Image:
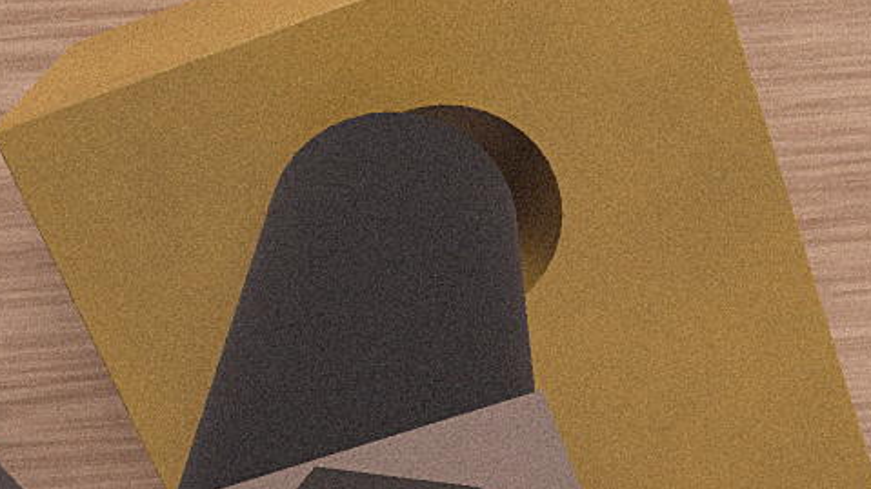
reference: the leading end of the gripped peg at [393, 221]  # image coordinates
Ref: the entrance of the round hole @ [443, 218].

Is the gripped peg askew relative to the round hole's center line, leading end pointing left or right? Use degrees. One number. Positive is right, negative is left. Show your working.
Leading end at [393, 221]
50 mm back along its center line: [370, 450]
If it were straight, that would be at [392, 429]
The difference has a component of 24.0 px left
At about 10.92 px/mm, that's 24.0 / 10.92 = 2.2 mm
Its rear end leans asin(2.2 / 50) = 3° that way, so its leading end points right
=> 3
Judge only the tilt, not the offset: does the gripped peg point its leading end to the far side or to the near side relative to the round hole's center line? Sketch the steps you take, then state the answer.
If it were straight, the gripped peg would be seen about 22° from end-on
It's seen about 25° from end-on
Its rear end leans 25 - 22 = 3° to the far side, so its leading end points to the near side
=> Near side
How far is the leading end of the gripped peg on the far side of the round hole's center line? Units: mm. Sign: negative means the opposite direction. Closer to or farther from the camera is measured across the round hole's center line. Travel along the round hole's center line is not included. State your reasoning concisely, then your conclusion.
Leading end at [393, 221], round hole at [443, 218]
Gap along the axis ≈ 10.6 mm
Pushed straight in, it lands at [393, 191]
Its miss has a component of 29.0 px to the near side
Scale that way ≈ 6.87 px/mm
Offset = 29.0 / 6.87 = 4.2 mm
=> -4.2
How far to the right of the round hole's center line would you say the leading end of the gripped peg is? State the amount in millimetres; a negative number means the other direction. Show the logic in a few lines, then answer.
Leading end at [393, 221], round hole at [443, 218]
Gap along the axis ≈ 10.6 mm
Pushed straight in, it lands at [393, 191]
Its miss has a component of 49.0 px left
Scale that way ≈ 7.35 px/mm
Offset = 49.0 / 7.35 = 6.7 mm
=> -6.7
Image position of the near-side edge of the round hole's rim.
[439, 104]
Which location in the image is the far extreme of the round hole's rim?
[448, 325]
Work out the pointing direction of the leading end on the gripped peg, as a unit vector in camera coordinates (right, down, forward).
[0.01, -0.32, 0.95]
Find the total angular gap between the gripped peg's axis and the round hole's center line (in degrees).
3°
